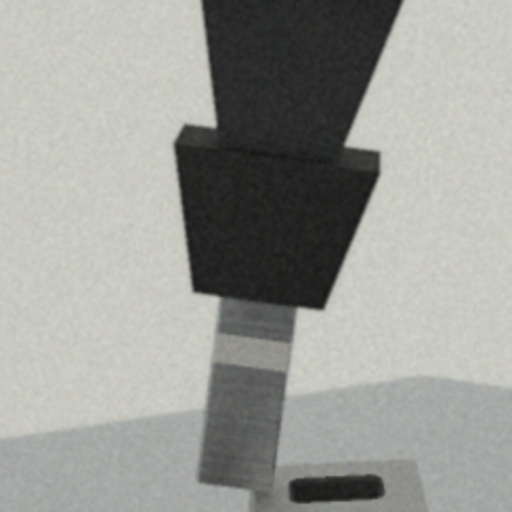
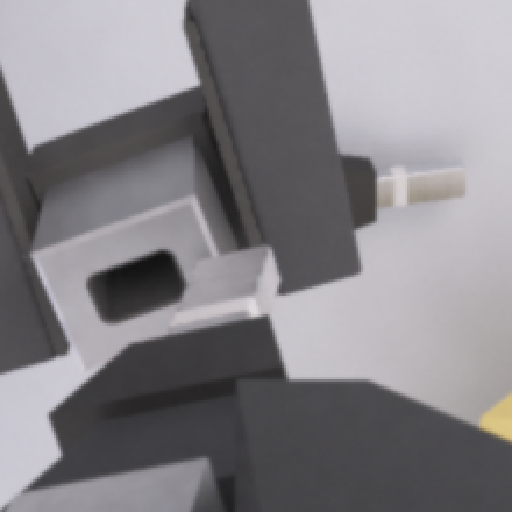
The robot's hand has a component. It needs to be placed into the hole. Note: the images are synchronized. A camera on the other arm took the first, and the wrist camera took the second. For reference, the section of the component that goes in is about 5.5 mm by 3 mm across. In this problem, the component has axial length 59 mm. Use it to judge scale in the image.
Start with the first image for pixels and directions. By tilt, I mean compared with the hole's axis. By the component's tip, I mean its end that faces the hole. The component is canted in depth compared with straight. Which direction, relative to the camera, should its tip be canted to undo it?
Toward the camera
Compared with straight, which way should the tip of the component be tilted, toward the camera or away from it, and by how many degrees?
Toward the camera, 2°
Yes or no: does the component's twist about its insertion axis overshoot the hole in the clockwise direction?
Yes
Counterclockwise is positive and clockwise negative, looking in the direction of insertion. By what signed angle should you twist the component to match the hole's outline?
+4°
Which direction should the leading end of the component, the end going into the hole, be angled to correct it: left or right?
right
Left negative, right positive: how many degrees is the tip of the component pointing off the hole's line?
-10°
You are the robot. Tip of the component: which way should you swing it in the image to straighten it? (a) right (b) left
a
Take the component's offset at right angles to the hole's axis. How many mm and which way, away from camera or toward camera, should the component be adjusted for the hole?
1.1 mm toward the camera.
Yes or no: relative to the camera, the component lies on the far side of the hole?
Yes
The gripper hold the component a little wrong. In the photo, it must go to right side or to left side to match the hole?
Right side
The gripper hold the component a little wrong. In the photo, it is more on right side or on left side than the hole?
Left side
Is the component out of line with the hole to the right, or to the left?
left
